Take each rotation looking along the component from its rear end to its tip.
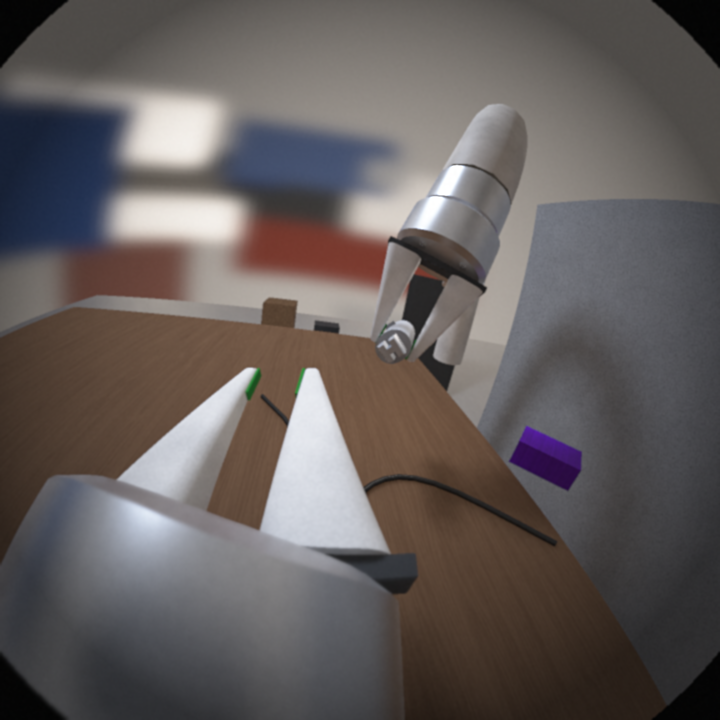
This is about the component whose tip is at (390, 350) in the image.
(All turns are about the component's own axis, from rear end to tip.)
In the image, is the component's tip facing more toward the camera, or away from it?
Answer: Toward
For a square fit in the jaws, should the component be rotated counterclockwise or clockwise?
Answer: Clockwise
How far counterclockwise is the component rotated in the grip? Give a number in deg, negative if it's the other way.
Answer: +28
